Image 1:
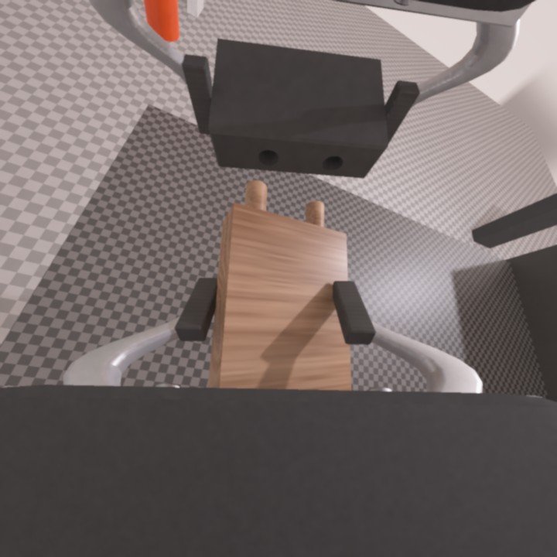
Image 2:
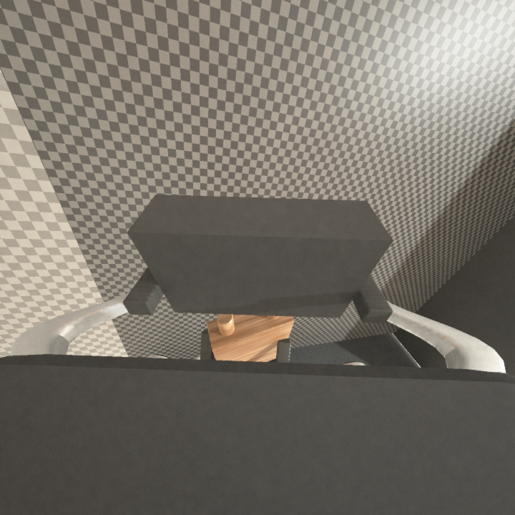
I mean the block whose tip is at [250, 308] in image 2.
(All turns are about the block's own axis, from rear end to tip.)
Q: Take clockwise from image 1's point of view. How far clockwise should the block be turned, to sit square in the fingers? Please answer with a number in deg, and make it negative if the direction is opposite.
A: -26.4
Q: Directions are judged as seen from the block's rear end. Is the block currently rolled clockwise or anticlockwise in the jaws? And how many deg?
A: 26.4° clockwise
